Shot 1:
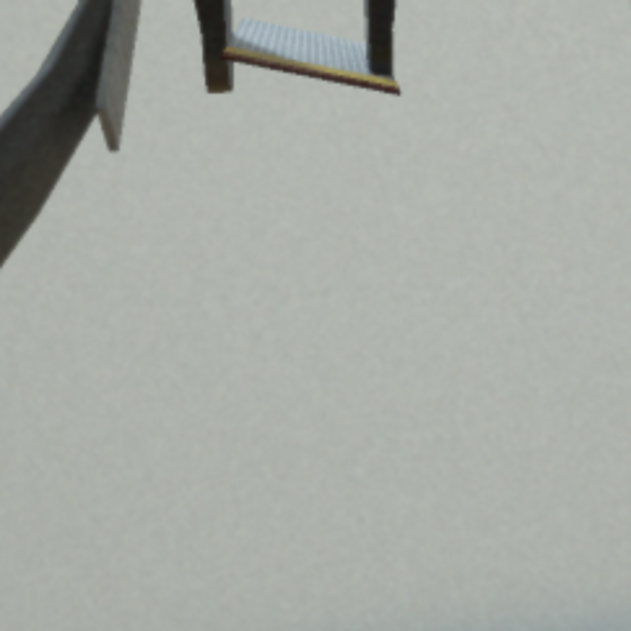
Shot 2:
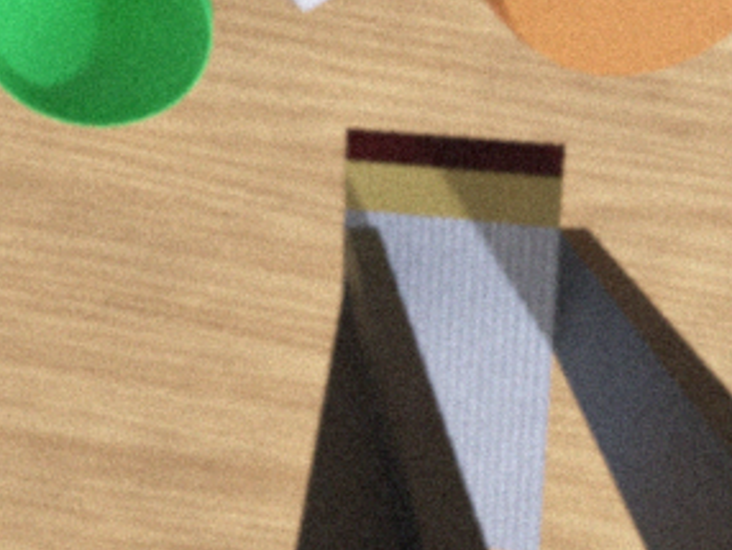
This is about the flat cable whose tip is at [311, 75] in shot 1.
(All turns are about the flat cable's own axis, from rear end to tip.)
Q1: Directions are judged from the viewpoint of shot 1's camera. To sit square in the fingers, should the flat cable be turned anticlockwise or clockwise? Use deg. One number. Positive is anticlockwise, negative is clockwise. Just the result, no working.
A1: 16

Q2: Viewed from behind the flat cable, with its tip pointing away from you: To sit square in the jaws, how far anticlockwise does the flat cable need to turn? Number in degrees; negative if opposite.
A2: -16

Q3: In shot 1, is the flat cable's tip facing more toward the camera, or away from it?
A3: Toward

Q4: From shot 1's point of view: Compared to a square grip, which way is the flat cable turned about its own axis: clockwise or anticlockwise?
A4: Clockwise
